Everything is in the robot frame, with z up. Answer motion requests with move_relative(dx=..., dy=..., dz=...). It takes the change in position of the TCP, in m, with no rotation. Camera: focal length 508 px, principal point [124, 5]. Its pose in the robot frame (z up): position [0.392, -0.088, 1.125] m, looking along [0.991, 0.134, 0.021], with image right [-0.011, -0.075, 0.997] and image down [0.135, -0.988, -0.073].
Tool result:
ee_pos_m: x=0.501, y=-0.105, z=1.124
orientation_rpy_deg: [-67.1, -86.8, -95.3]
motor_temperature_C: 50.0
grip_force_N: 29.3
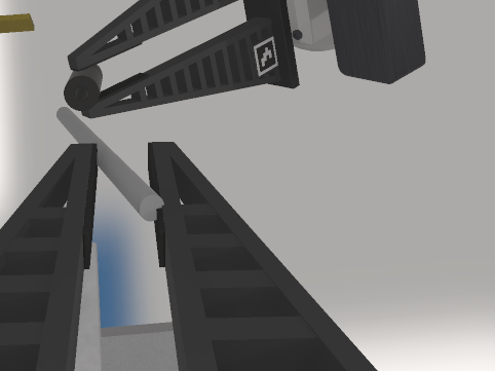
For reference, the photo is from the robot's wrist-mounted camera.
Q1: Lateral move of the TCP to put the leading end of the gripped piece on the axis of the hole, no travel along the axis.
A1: move_relative(dx=0.000, dy=-0.001, dz=0.003)
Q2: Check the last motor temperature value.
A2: 50.0 C
